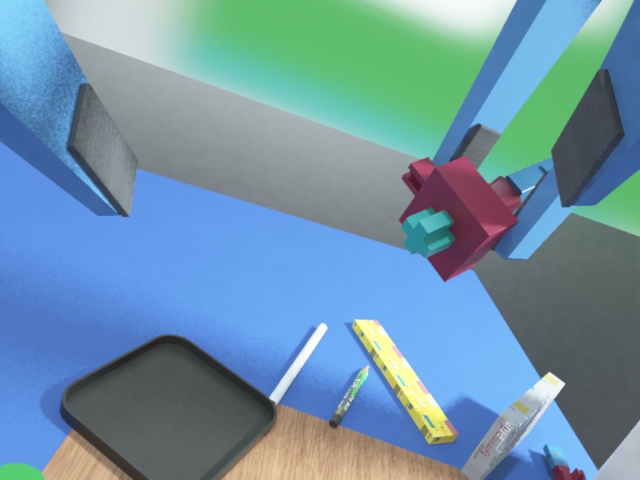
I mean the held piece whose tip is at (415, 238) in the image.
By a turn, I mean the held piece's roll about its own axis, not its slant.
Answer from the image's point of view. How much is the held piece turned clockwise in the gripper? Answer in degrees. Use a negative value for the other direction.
15.8
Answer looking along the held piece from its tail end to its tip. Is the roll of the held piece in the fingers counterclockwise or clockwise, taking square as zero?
counterclockwise
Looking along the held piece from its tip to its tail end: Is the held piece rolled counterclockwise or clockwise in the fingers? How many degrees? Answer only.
clockwise, 15.8°
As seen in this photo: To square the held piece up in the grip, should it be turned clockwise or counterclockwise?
counterclockwise
